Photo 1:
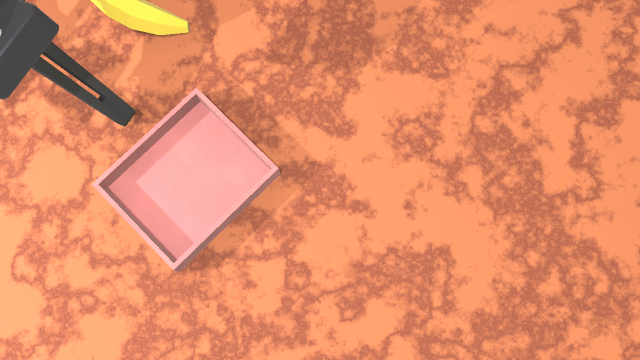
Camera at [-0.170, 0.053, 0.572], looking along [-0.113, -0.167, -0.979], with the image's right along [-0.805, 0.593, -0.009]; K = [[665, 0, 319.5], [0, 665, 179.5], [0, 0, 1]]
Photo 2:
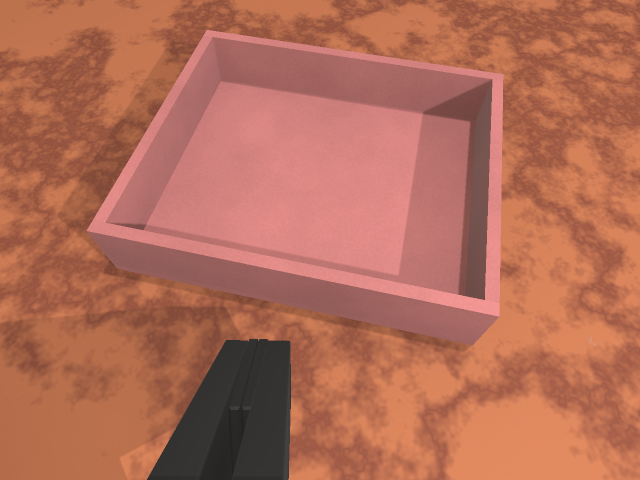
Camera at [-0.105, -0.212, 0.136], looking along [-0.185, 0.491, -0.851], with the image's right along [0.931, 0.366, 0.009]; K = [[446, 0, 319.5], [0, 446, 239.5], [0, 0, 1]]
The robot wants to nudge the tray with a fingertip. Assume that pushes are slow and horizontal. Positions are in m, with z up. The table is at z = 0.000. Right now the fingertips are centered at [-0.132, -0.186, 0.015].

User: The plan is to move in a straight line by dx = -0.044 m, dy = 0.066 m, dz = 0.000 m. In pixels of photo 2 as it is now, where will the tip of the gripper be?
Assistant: [229, 152]

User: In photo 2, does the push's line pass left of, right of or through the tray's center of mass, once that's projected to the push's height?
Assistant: Left of it

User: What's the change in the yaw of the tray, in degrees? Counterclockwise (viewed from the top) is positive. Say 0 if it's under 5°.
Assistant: -28

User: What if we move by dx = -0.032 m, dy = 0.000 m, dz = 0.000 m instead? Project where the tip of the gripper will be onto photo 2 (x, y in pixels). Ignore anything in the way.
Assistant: [157, 326]

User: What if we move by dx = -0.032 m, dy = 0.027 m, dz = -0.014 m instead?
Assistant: [213, 271]

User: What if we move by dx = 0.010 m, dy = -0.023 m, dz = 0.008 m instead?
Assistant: [252, 470]
